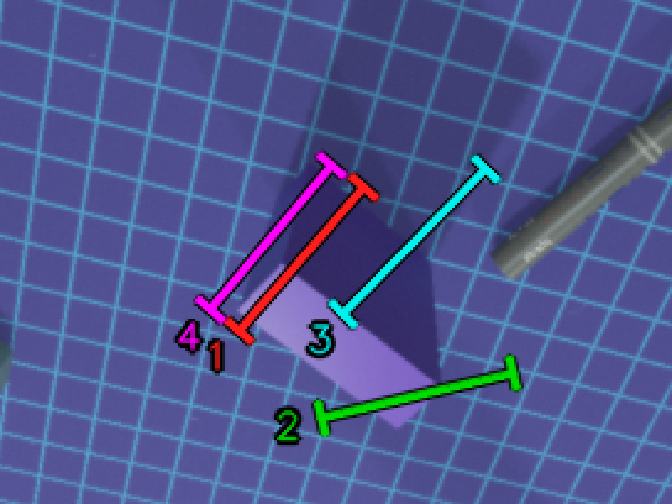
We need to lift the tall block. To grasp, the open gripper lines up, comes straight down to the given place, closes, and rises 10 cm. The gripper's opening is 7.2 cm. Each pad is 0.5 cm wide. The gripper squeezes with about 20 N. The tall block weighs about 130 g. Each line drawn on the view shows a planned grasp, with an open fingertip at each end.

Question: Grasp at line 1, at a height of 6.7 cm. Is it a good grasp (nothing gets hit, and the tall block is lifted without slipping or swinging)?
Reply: Yes
